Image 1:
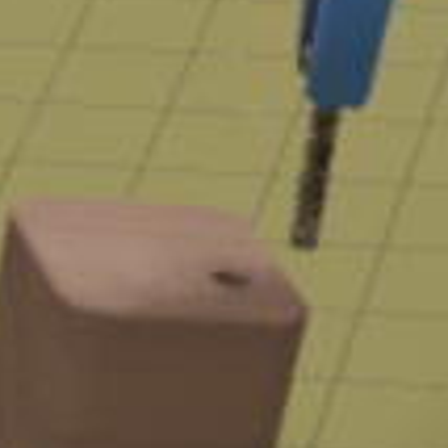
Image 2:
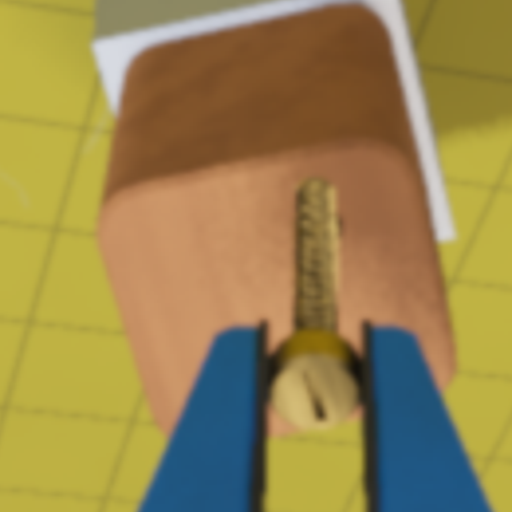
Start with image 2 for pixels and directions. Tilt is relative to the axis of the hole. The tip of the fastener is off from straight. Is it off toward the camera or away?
toward

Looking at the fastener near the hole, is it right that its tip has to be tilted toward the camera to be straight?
No

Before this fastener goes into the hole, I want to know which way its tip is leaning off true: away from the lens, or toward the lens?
Toward the lens

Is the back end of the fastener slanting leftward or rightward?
It slants leftward.

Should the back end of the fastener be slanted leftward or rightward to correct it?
It should be slanted rightward.

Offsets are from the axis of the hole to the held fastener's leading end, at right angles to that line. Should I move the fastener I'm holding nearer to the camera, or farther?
I should move it farther.
